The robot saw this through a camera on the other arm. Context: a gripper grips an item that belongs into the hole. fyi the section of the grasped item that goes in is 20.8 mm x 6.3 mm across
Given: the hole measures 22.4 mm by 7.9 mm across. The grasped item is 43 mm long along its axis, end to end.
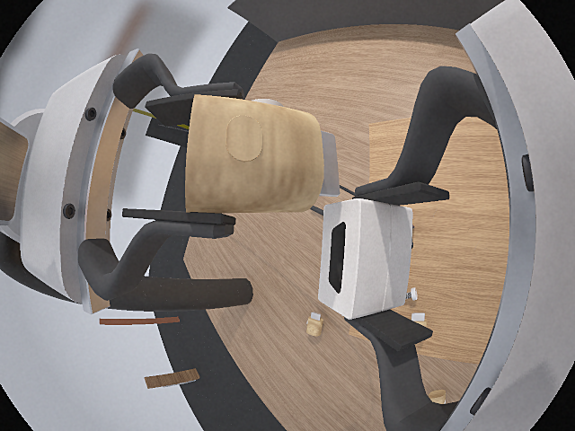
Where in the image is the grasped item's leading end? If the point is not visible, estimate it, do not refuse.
[331, 166]

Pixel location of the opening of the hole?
[336, 257]

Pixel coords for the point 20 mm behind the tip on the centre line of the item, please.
[274, 158]

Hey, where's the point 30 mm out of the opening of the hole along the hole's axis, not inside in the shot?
[239, 256]

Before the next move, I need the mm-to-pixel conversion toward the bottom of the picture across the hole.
3.1

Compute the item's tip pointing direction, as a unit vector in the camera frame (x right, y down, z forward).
[0.90, -0.03, 0.43]

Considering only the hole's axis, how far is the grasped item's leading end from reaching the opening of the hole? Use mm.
2.9 mm

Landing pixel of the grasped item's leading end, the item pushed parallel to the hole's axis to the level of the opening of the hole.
[339, 167]

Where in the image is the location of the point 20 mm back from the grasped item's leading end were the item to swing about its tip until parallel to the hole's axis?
[271, 154]

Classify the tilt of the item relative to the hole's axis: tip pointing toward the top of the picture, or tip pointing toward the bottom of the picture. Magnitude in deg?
up, 5°

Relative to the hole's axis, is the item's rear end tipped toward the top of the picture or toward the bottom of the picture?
down

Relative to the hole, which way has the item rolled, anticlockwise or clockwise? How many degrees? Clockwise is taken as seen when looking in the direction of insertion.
clockwise, 1°

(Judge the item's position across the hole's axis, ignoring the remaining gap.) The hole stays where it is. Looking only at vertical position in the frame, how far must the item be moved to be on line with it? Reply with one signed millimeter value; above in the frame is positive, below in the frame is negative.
-28.7 mm

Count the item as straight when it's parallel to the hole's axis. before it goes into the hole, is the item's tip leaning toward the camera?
no

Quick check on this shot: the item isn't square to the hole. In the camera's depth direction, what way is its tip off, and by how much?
Away from the camera, 8°

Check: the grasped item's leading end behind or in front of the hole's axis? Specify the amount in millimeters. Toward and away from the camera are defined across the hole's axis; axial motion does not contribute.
behind, 4.0 mm
